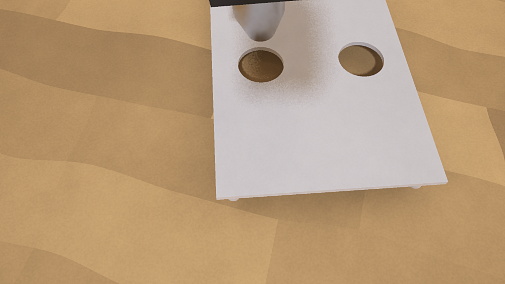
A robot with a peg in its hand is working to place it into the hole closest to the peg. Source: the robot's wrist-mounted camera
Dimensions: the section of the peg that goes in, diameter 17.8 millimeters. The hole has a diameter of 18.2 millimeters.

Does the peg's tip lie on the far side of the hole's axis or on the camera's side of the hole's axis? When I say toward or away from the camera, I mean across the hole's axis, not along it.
far side
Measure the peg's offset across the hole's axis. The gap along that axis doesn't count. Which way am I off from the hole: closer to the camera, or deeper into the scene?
Deeper into the scene.
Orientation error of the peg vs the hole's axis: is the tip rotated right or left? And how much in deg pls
right, 5°
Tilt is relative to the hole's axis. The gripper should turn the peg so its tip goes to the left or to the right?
So the tip goes to the left.
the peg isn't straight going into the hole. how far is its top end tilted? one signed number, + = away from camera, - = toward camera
-4°
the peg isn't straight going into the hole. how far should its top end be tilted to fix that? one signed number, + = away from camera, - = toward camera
+4°
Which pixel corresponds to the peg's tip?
(261, 30)
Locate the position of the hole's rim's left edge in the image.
(238, 63)
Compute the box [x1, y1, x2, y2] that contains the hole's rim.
[238, 47, 283, 82]
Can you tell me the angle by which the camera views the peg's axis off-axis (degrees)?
42°
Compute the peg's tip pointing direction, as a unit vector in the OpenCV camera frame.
[0.09, 0.43, 0.90]
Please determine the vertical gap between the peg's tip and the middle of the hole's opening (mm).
14.6 mm
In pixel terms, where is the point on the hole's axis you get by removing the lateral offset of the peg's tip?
(261, 37)
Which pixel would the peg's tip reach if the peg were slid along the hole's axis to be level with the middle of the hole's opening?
(260, 57)
